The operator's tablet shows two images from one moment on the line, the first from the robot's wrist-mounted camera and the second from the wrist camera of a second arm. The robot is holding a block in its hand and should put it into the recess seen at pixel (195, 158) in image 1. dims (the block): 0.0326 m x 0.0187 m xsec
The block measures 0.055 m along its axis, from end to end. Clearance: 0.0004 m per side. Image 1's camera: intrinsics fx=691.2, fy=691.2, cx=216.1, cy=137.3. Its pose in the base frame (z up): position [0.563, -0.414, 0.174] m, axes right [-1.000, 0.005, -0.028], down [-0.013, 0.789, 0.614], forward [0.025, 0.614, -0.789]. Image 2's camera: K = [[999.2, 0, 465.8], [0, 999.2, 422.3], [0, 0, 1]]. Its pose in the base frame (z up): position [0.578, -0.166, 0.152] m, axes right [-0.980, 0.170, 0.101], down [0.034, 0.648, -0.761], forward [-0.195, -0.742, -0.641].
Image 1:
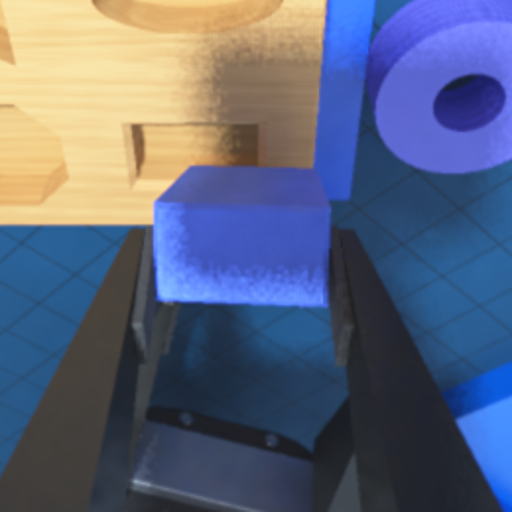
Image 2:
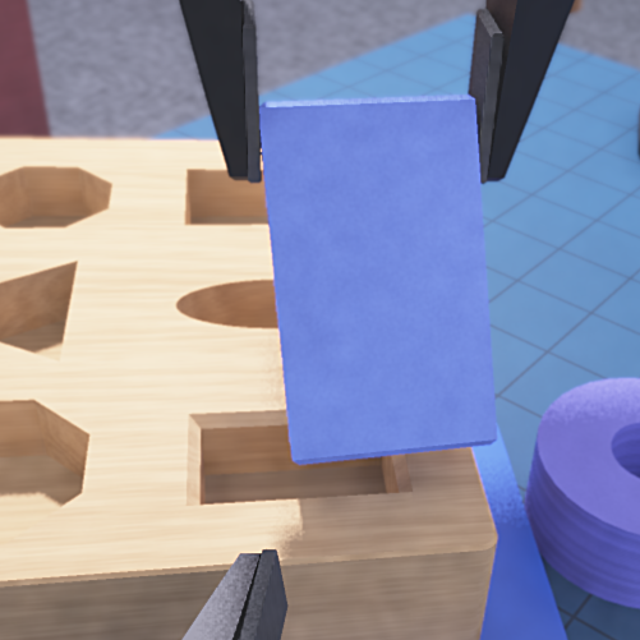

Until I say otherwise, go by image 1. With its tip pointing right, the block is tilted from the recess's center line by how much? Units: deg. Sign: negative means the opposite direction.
+4
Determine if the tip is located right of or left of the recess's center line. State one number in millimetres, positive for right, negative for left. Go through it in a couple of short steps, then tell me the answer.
Tip at (251, 201), recess at (195, 158)
Gap along the axis ≈ 7.8 mm
Pushed straight in, it lands at (251, 181)
Its miss has a component of 56.3 px right
Scale that way ≈ 3.73 px/mm
Offset = 56.3 / 3.73 = 15.1 mm
So: +15.1
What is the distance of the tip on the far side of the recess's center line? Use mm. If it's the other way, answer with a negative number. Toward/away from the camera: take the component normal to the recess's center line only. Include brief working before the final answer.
Image 1: tip at (251, 201), recess at (195, 158)
Image 2: tip at (390, 446), recess at (297, 451)
Let g be the gap along the axis, d the offset away from image 1's camera, and s the offset to the right in image 1
s ≈ 15.1 mm
In image 1 it looks 10.2 mm out along the axis: 0.64 g + 0.77 d - 0.05 s = 10.2
In image 2 it looks 0.7 mm out along the axis: 0.74 g - 0.67 d + 0.01 s = 0.7
Solving: g = 7.8 mm, d = 7.8 mm
So: +7.8
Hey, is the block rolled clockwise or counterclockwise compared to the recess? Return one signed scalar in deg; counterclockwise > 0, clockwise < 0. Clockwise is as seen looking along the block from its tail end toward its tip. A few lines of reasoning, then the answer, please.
Across its tip, its midline runs from (193, 199) to (310, 203)
Matched to the recess, that would run from (193, 200) to (310, 203)
So it's rolled about 0°
So: 0
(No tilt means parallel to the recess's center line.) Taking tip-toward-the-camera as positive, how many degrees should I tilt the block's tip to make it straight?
33 degrees
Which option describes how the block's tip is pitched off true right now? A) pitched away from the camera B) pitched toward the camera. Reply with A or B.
A
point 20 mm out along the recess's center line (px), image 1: (191, 210)
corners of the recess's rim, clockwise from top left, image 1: (129, 128), (259, 128), (258, 185), (136, 185)
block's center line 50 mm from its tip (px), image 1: (241, 249)
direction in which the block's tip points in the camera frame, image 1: [0.09, -0.09, 0.99]
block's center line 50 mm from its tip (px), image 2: (364, 137)
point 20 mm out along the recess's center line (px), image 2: (296, 360)
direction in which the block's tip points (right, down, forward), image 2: [0.07, 0.99, 0.15]
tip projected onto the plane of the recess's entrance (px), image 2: (387, 480)
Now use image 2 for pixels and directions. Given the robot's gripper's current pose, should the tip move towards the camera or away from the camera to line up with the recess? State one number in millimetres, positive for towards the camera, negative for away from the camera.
-6.7
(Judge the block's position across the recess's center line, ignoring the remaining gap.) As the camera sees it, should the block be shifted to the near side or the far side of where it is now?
the far side
